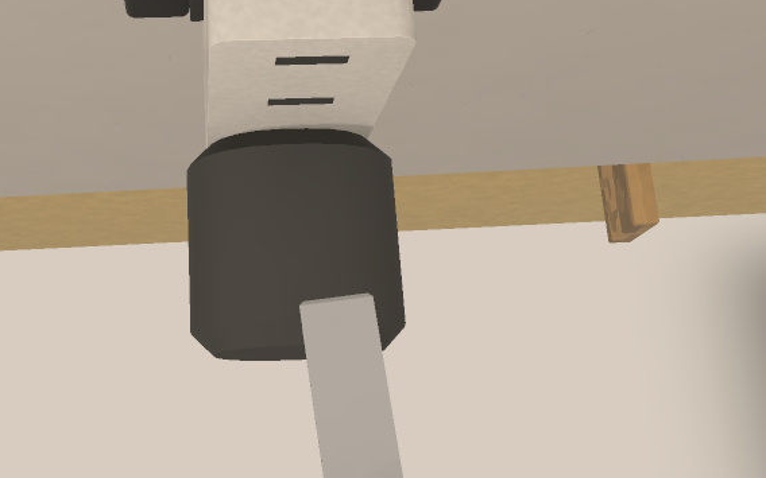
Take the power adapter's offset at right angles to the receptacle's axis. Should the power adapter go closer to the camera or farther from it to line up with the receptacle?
Farther
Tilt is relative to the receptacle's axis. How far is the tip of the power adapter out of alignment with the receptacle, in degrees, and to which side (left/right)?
5 degrees, left
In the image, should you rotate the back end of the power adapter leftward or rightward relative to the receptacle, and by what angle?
Leftward, 5°
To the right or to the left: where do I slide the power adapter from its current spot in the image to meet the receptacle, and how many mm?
To the left, 1.3 mm
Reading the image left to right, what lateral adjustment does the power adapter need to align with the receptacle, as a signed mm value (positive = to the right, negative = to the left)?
-1.3 mm
